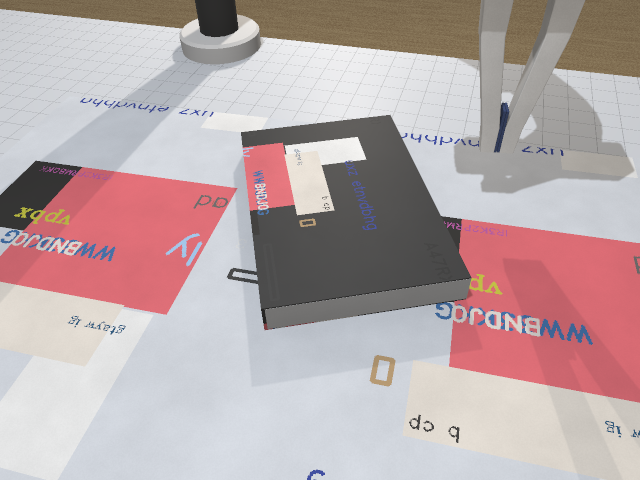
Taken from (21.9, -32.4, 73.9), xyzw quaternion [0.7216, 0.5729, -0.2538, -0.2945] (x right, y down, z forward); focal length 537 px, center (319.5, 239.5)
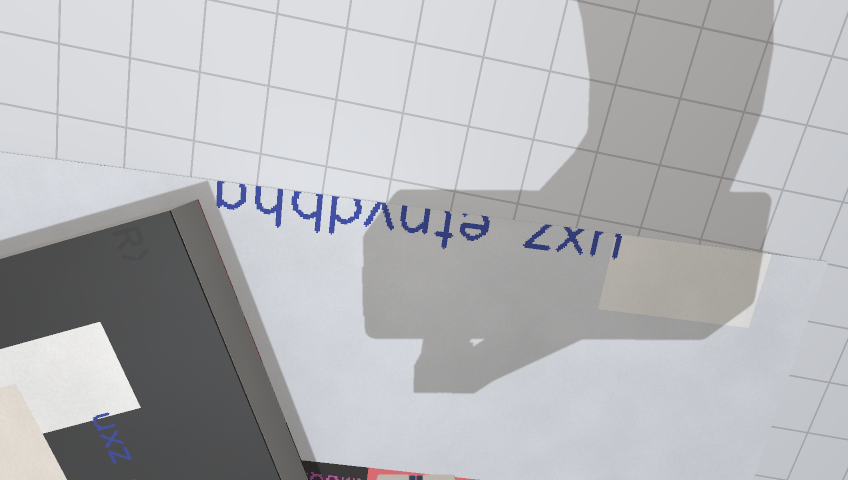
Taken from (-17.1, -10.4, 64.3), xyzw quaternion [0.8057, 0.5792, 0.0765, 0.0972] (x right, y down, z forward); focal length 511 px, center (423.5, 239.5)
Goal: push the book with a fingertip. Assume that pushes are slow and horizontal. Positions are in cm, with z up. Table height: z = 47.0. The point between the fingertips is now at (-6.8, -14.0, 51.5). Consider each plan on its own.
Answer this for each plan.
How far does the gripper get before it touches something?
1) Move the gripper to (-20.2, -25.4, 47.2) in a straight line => About 10.1 cm
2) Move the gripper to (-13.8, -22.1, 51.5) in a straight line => All the way
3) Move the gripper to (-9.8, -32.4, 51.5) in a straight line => All the way
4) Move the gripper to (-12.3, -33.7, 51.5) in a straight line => All the way
